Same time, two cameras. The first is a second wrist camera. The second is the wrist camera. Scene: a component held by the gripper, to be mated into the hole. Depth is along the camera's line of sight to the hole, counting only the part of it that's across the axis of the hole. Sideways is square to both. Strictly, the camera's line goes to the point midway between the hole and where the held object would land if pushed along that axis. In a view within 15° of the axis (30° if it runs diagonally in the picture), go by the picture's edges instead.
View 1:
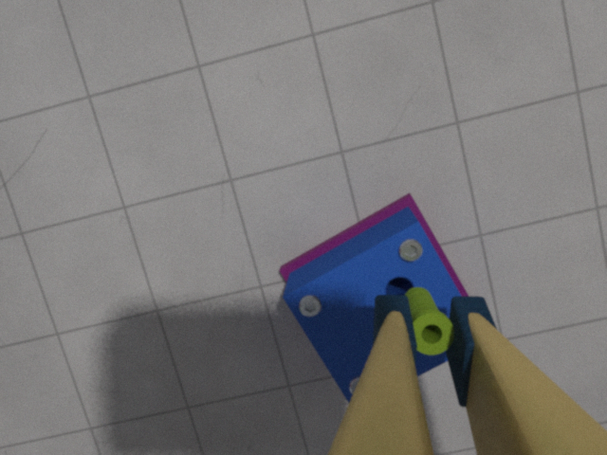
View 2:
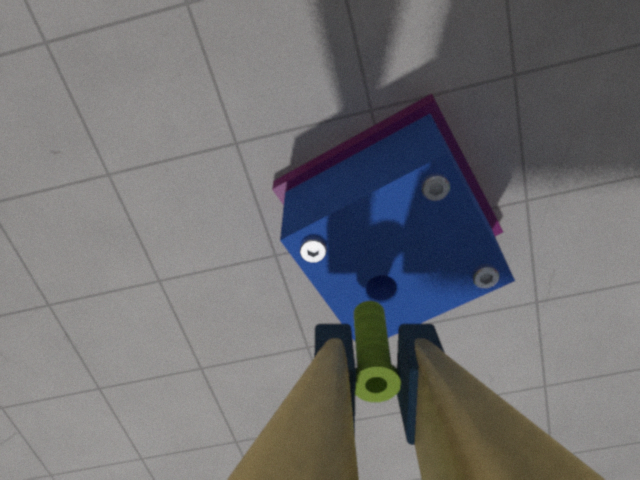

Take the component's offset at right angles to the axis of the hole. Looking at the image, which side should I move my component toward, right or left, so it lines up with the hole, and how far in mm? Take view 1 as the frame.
Left, 3.4 mm

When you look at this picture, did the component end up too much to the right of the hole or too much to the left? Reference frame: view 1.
right
